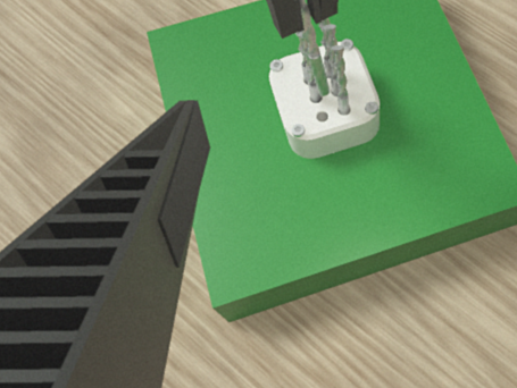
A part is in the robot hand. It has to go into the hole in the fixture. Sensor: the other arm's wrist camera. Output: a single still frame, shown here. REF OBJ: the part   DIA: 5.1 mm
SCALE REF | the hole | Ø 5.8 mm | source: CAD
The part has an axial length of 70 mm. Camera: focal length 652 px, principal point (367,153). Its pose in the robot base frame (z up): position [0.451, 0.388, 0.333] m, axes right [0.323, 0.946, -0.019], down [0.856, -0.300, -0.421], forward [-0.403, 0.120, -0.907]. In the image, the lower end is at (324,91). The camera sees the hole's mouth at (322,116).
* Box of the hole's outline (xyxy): [316, 111, 328, 121]
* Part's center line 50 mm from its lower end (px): (306,25)
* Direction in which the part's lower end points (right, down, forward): [0.07, 0.39, 0.92]
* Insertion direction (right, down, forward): [0.02, 0.42, 0.91]
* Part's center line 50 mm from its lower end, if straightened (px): (313,22)
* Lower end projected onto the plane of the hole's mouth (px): (329,122)
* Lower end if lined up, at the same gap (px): (317,85)
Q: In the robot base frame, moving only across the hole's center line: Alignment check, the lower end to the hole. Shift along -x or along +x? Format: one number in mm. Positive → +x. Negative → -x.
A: -4
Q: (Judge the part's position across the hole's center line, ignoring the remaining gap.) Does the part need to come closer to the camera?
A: No.
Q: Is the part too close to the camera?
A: Yes.
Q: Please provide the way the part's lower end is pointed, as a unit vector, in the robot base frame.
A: [-0.01, 0.06, -1.00]
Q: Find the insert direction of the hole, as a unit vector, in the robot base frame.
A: [0.00, 0.00, -1.00]
